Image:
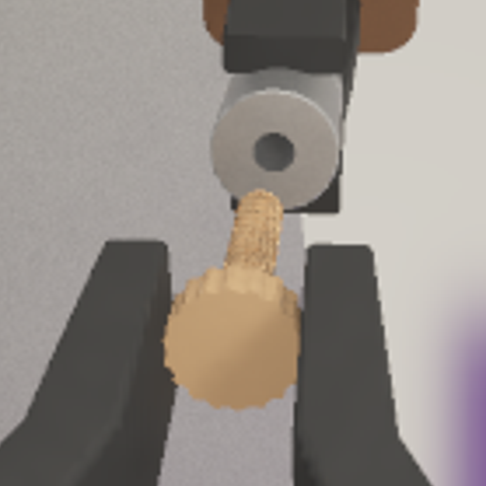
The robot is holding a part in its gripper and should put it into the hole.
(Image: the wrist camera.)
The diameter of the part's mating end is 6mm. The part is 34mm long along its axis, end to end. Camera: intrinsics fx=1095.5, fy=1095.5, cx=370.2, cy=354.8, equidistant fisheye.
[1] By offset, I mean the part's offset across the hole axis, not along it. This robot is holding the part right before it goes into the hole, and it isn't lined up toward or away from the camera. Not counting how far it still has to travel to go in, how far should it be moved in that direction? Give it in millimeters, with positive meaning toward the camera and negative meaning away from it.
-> -1.7 mm
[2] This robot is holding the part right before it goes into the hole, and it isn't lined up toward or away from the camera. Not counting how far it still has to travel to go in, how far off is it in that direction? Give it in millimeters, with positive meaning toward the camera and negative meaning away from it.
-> +1.7 mm
